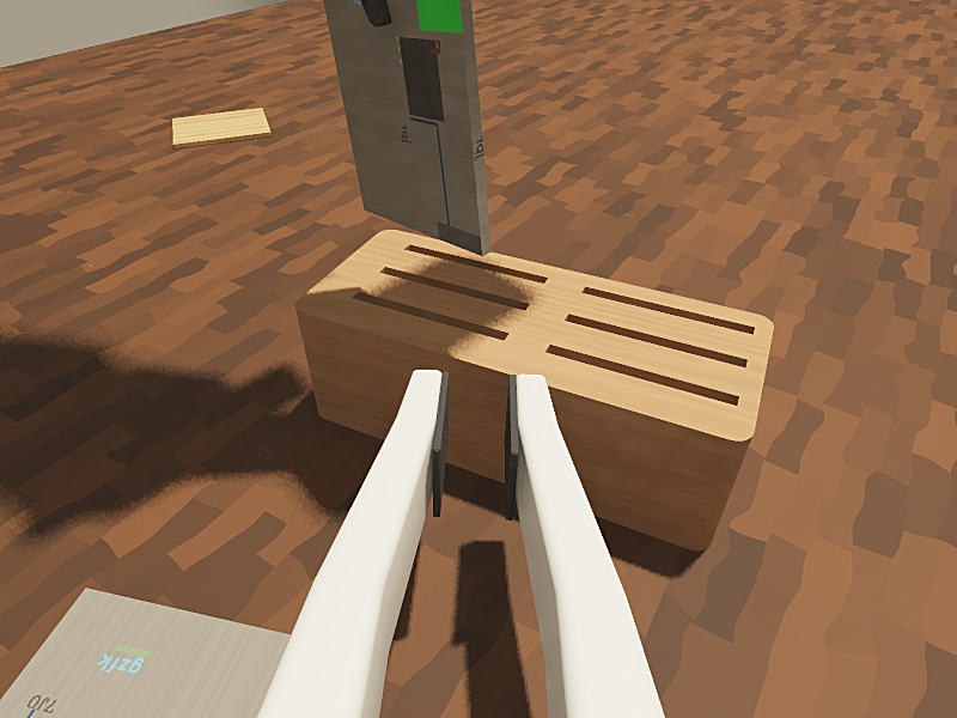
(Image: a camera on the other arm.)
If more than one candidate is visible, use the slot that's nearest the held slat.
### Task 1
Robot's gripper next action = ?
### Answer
Tilt the held slat's upper end 4 degrees right and 5 degrees towards the camera, pivoting on its bottom. Twist it 22 degrees counterclockwise, as seen from its upper end. Then push it straight in.
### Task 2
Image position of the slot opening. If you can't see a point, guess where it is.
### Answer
[427, 314]
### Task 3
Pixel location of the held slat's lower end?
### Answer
[422, 229]
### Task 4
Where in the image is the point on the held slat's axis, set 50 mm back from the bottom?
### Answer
[396, 46]
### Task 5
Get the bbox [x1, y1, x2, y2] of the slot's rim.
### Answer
[351, 291, 509, 340]
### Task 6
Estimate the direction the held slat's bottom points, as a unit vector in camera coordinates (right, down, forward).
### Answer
[0.08, 0.82, 0.57]
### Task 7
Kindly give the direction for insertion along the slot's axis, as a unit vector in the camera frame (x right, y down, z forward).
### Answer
[0.00, 0.77, 0.64]
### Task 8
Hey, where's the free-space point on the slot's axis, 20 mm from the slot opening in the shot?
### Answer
[424, 262]
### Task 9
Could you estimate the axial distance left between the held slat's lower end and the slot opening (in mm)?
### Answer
31.0 mm
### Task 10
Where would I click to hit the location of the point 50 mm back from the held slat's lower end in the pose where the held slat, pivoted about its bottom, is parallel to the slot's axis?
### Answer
[410, 49]
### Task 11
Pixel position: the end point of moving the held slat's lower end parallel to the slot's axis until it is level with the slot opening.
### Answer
[427, 314]
